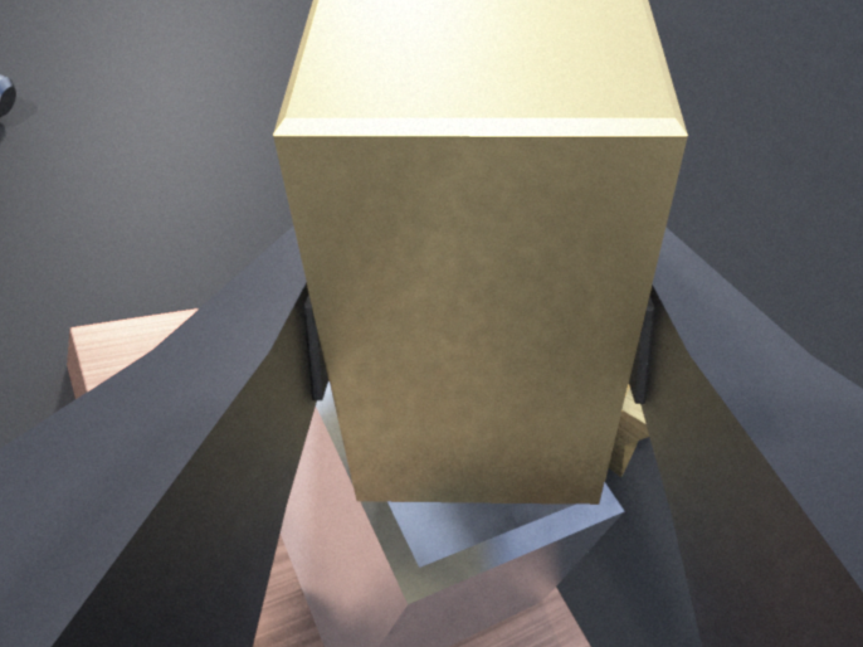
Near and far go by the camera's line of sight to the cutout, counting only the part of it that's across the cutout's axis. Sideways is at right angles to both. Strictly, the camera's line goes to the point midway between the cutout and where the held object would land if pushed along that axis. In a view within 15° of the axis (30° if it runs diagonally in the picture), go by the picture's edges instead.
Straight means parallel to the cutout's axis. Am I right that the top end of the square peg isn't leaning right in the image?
Yes
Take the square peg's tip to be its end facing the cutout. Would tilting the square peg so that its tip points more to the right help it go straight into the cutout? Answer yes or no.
no
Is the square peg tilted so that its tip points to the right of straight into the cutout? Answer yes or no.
yes
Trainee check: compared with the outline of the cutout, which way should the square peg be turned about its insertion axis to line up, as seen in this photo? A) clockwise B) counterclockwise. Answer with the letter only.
B
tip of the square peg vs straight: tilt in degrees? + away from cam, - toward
+15°
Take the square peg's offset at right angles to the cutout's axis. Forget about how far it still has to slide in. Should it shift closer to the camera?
No
